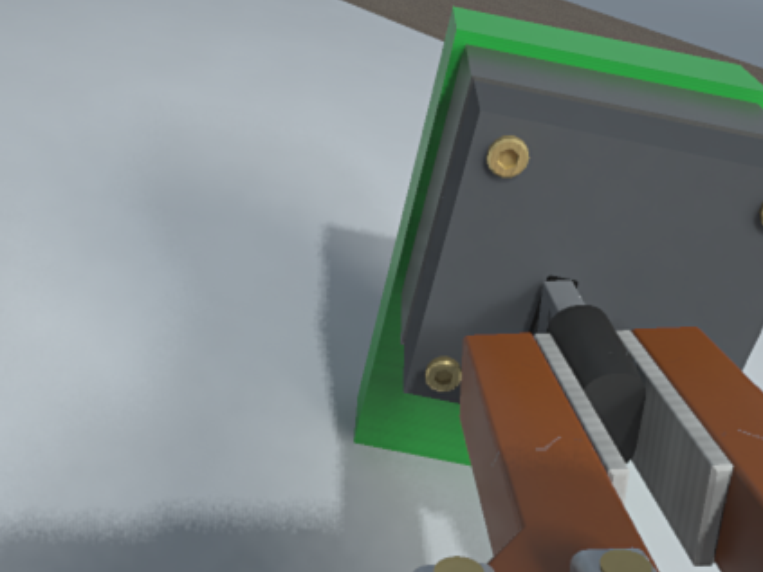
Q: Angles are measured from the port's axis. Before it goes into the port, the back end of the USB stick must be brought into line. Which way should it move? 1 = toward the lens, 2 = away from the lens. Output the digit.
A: 1
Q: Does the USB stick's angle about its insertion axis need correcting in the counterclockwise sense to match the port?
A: No.
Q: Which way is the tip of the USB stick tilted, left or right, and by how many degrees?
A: Left, 6.1 degrees
